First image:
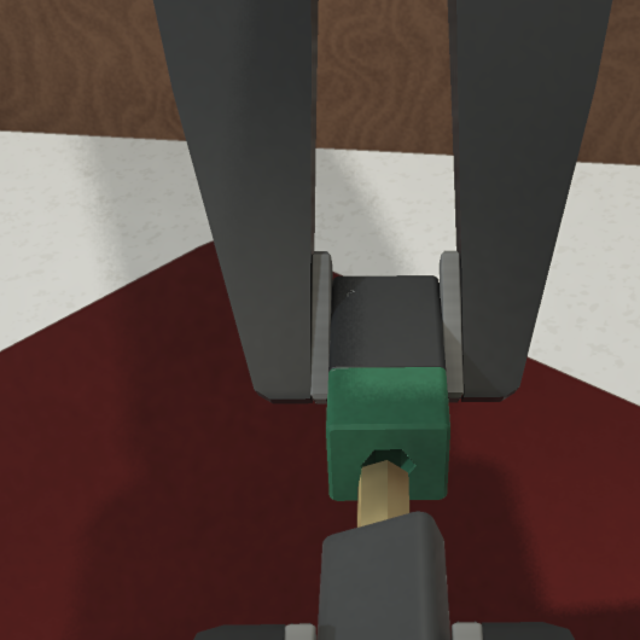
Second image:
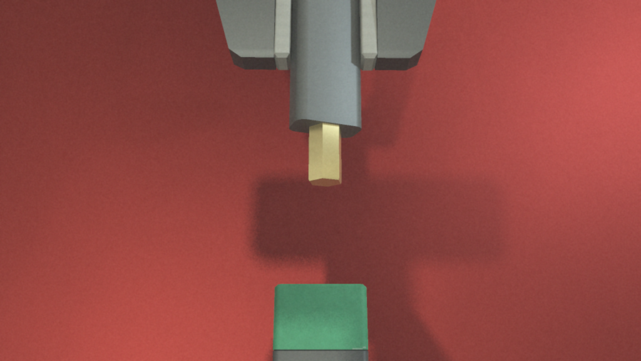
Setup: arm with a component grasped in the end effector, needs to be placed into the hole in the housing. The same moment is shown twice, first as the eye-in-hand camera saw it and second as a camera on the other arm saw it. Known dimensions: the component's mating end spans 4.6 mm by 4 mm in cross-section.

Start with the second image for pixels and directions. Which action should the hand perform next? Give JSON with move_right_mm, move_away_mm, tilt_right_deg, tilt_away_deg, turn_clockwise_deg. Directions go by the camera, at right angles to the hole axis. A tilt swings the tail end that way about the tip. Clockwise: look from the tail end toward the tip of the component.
{"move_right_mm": -0.7, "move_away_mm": 12.1, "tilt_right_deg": 0, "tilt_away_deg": 6, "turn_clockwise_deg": 21}
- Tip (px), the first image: (383, 478)
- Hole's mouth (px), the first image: (388, 466)
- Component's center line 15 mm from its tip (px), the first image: (383, 620)
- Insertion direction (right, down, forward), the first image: [-0.02, -0.64, 0.77]
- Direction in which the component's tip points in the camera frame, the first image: [-0.02, -0.55, 0.83]
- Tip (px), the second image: (325, 182)
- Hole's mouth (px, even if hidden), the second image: (320, 290)
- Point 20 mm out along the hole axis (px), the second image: (320, 162)
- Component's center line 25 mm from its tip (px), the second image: (325, 12)
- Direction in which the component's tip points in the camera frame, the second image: [-0.01, 0.97, -0.26]
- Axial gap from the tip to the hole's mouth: 12.0 mm
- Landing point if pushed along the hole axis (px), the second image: (325, 274)
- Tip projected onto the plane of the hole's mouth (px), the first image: (382, 380)
